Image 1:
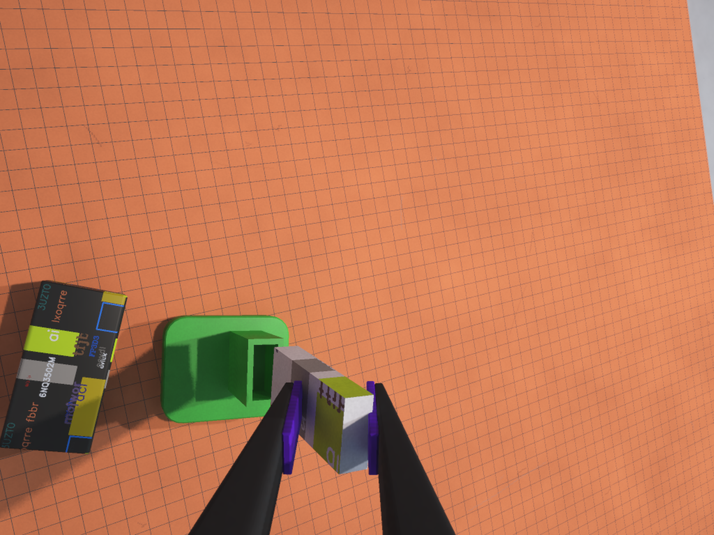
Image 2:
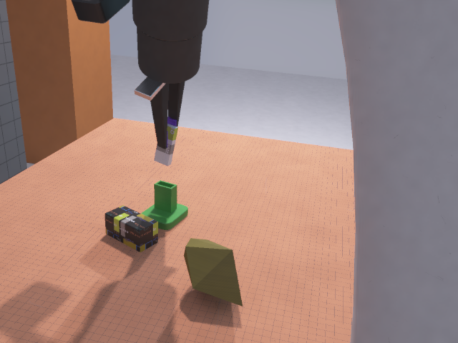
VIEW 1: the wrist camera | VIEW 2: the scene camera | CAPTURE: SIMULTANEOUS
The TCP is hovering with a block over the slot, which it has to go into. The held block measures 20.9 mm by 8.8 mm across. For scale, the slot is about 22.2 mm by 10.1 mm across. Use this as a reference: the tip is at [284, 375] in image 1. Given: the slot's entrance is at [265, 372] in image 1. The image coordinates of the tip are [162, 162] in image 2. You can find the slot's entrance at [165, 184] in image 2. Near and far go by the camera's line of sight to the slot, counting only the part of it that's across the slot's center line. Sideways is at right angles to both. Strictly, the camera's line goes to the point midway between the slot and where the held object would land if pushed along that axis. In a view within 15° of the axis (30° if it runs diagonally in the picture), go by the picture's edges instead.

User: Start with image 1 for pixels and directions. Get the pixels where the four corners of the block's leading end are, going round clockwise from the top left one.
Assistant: [274, 347], [297, 345], [293, 403], [270, 406]
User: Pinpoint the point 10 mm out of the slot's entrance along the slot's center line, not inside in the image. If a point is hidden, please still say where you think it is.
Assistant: [272, 376]
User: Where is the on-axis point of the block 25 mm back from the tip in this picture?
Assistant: [314, 400]
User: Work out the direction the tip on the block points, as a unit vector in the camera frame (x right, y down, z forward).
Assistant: [-0.49, -0.13, 0.86]
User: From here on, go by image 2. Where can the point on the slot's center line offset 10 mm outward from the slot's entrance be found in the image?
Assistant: [165, 177]
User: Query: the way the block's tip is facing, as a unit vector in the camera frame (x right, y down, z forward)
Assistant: [-0.23, 0.90, 0.37]
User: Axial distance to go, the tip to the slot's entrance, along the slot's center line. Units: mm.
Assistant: 31.1 mm
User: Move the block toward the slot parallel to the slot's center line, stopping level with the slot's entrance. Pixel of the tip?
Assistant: [162, 184]
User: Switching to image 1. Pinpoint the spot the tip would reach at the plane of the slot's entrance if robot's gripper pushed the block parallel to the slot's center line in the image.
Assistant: [260, 362]
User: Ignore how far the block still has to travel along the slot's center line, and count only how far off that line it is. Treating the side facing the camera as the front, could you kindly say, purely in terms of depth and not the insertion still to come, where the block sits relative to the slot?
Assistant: In front of it
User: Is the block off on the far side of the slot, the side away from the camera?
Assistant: No
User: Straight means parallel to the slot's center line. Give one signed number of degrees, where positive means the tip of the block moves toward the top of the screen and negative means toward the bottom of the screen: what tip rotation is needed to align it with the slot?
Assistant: -5
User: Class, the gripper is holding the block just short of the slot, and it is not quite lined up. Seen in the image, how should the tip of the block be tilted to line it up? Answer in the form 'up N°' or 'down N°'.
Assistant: down 5°
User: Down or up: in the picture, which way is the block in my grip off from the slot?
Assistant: up
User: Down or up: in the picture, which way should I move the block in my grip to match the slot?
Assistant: down
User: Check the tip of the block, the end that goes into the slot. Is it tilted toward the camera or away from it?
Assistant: Toward the camera
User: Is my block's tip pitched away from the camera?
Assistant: No.
